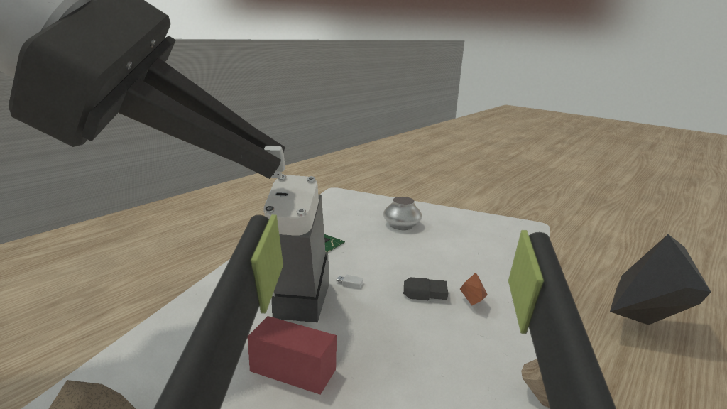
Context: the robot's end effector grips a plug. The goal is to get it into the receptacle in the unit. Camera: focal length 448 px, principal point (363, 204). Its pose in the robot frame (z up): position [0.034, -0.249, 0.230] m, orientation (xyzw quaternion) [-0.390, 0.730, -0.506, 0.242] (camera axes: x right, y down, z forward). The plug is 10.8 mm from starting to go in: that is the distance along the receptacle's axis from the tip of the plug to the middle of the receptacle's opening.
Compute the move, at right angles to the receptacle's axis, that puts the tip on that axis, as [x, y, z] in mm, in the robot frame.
[-6.9, 0.4, -1.9]
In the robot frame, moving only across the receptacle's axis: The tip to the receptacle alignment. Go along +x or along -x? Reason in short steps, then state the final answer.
Move right ≈ 2.1 mm, along [-0.38, -0.92, 0.10]
Move farther from the camera ≈ -6.9 mm, along [0.89, -0.34, 0.31]
x: 2.1 × -0.38 + -6.9 × 0.89 = -6.9 mm
Answer: -x
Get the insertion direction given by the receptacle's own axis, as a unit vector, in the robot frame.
[0.25, -0.21, -0.95]
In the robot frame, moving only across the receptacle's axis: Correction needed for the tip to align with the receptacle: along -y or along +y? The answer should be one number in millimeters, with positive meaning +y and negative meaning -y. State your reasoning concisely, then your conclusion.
Move right ≈ 2.1 mm, along [-0.38, -0.92, 0.10]
Move farther from the camera ≈ -6.9 mm, along [0.89, -0.34, 0.31]
y: 2.1 × -0.92 + -6.9 × -0.34 = 0.4 mm
Answer: 0.4
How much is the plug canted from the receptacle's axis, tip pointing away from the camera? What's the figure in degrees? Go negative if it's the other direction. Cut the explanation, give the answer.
-3
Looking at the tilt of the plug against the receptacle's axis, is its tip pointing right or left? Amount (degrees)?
1° left
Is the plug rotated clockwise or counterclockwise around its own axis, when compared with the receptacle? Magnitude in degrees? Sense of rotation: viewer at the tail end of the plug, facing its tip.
Hard to tell from this view: probably between 12° clockwise and 22° counterclockwise. I'd look again from closer, or from another side.
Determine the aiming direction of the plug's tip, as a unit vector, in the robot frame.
[0.21, -0.17, -0.96]
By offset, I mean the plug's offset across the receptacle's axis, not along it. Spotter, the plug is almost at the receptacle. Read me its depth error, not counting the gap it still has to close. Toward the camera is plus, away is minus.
-6.9 mm
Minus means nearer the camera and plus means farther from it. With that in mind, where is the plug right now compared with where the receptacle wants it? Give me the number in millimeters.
+6.9 mm
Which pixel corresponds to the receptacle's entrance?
(281, 194)
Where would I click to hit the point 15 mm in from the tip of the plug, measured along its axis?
(274, 159)
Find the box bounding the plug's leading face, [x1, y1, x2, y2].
[270, 176, 282, 178]
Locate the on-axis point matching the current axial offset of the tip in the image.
(280, 182)
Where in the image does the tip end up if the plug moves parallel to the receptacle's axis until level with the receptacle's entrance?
(278, 188)
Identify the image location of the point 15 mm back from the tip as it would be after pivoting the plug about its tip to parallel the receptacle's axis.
(273, 160)
